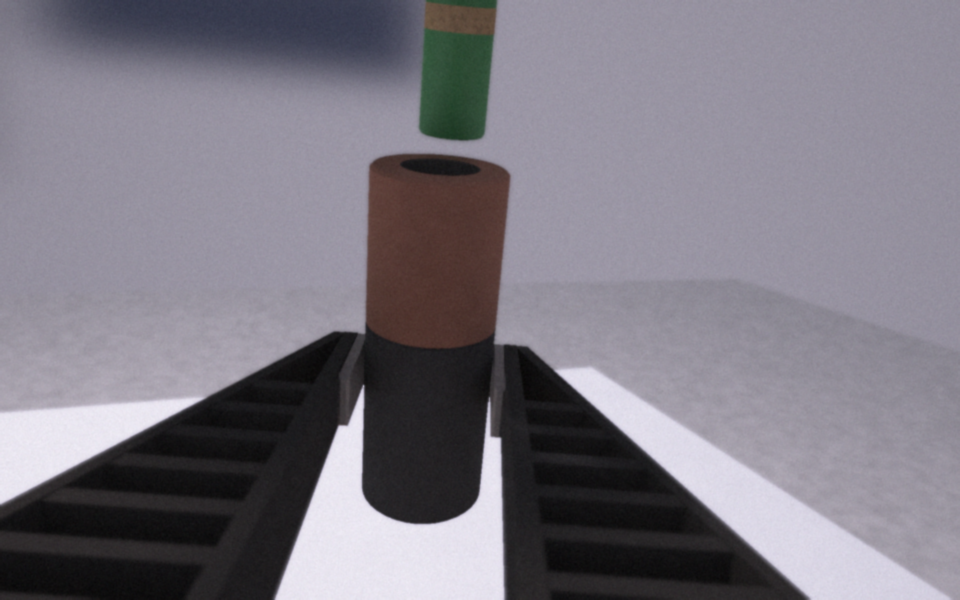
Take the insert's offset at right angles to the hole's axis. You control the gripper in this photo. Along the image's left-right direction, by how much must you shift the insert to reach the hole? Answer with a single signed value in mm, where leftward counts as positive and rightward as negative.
+1 mm

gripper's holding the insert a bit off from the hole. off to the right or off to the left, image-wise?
to the right

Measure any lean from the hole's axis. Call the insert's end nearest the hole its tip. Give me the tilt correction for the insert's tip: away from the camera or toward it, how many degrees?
Toward the camera, 2.3°

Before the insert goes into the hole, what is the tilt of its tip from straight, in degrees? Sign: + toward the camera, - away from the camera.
-2.3°

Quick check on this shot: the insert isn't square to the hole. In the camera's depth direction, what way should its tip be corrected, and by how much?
Toward the camera, 2.3°

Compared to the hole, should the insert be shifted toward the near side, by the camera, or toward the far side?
Toward the near side, 7 mm.

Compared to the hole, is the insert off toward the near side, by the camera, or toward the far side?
Toward the far side, 7 mm.

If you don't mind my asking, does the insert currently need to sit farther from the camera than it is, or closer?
closer
